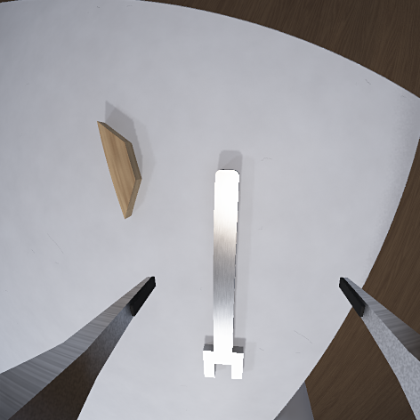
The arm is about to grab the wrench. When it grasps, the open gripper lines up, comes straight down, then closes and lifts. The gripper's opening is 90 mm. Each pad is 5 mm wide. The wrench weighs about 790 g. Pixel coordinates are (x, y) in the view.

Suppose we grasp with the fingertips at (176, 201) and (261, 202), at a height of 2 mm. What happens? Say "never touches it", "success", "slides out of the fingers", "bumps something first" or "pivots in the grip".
pivots in the grip
